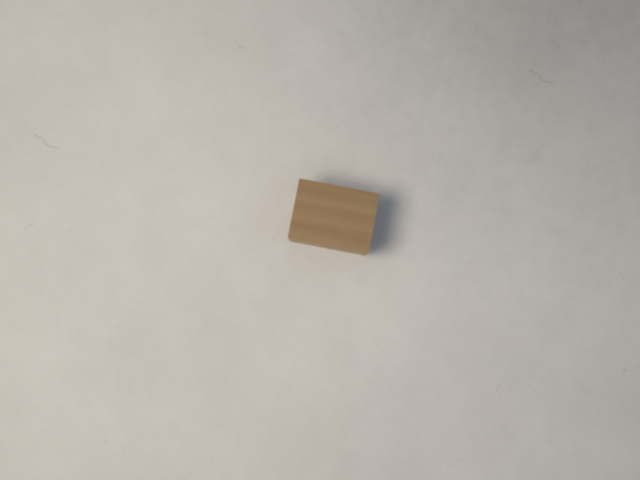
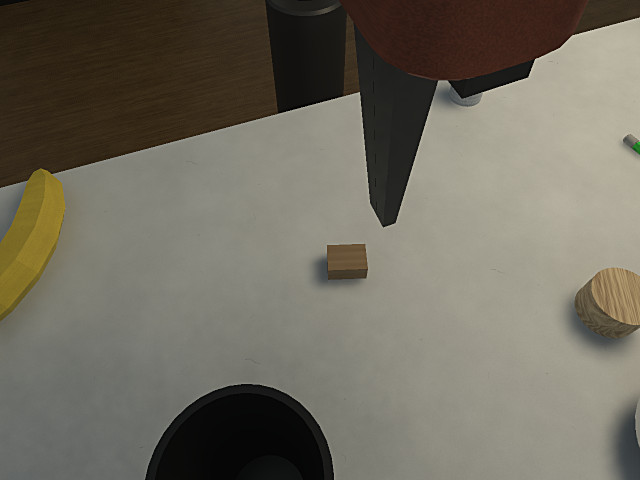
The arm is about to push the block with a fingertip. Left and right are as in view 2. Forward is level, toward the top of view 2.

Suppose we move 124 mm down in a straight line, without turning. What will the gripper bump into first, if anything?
The table
